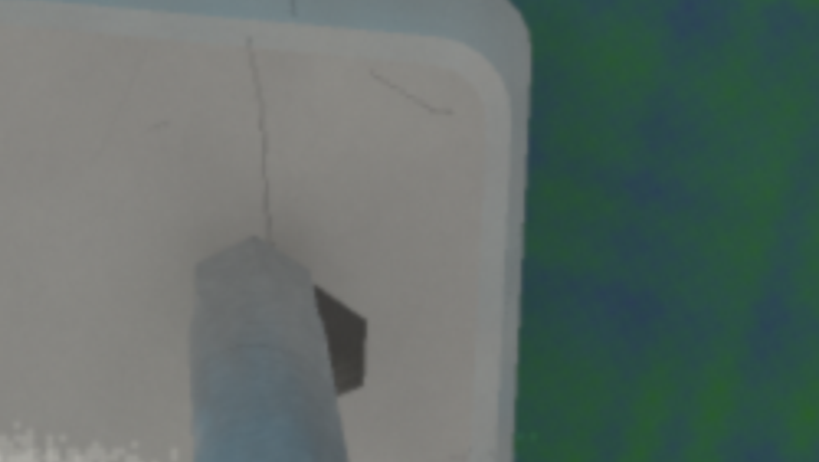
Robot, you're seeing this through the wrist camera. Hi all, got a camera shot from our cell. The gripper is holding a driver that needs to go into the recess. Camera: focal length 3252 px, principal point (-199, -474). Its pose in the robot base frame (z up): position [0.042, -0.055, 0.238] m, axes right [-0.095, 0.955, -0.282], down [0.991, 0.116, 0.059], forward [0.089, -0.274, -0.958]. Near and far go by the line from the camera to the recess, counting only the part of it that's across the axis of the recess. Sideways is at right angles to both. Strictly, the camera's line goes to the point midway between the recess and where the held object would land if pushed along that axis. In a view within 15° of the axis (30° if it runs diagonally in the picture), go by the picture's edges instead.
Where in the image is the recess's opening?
(307, 346)
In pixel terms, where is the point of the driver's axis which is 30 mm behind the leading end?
(269, 448)
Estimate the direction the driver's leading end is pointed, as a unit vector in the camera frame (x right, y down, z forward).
[0.10, -0.06, 0.99]
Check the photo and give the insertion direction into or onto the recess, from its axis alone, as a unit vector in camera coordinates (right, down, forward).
[0.28, -0.06, 0.96]
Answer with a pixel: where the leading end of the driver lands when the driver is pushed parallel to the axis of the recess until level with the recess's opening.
(256, 286)
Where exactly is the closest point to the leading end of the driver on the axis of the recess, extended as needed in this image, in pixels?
(302, 356)
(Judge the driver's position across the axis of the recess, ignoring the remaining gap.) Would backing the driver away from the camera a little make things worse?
No
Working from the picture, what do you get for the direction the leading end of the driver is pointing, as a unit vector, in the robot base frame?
[0.02, -0.18, -0.98]
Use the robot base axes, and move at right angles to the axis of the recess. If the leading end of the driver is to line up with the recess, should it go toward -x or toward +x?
+x
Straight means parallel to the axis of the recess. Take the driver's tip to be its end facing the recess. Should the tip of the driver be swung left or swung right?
It should be swung right.
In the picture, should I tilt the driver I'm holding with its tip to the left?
No
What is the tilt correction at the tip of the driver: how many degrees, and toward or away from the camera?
5° toward the camera
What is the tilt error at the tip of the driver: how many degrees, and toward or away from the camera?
5° away from the camera
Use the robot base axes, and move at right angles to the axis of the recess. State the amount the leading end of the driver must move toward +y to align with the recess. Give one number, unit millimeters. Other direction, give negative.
3.8
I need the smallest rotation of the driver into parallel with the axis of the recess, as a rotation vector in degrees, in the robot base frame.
[10, 1, 0]
